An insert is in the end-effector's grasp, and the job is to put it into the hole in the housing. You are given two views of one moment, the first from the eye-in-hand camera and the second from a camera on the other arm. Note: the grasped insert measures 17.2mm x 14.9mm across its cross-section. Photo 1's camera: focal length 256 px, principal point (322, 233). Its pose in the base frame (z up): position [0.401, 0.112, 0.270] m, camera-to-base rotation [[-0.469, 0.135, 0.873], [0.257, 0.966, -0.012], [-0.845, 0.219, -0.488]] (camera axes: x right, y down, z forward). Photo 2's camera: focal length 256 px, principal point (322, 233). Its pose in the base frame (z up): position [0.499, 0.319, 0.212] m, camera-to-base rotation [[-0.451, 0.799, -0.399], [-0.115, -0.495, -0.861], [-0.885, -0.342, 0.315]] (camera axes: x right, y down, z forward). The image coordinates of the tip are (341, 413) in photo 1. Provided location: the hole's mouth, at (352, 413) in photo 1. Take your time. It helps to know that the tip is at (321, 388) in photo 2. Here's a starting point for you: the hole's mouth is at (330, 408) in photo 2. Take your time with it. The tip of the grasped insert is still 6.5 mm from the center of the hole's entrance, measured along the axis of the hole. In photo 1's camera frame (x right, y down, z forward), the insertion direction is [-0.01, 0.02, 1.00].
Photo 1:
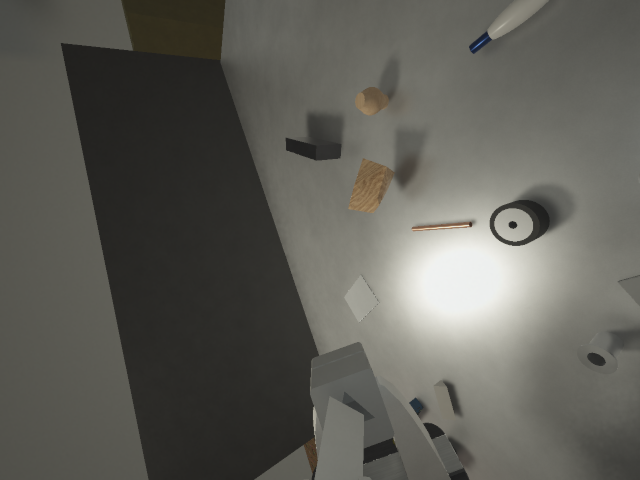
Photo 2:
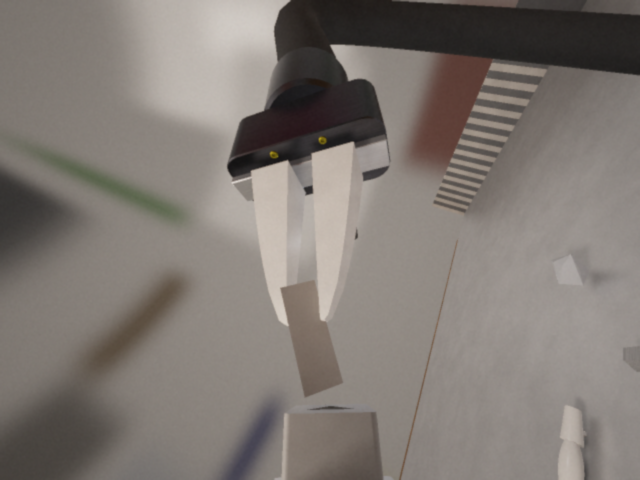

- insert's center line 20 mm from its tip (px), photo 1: (336, 459)
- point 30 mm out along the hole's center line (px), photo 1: (363, 470)
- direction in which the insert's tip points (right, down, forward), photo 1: [0.18, -0.20, 0.96]
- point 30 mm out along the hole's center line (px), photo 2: (328, 328)
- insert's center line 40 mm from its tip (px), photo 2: (299, 297)
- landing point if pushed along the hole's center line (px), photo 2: (322, 406)
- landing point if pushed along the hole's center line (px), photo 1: (340, 403)
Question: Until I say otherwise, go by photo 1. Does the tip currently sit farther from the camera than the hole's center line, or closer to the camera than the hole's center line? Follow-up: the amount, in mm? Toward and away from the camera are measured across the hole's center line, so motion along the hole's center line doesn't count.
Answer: closer, 5.4 mm
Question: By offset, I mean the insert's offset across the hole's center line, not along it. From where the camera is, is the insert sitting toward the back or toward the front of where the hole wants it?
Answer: front
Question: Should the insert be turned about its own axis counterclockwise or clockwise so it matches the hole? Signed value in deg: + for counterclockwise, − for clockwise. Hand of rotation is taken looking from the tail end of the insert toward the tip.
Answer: -15
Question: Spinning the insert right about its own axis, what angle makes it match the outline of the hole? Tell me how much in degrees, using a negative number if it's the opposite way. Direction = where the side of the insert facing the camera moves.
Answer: 15
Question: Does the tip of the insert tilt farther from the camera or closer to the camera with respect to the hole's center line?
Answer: closer
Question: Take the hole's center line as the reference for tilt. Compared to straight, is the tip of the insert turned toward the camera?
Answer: Yes
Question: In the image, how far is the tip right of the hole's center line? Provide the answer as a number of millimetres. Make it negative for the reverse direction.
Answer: -4.6
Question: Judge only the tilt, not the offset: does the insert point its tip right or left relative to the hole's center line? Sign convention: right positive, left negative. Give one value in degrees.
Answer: 13
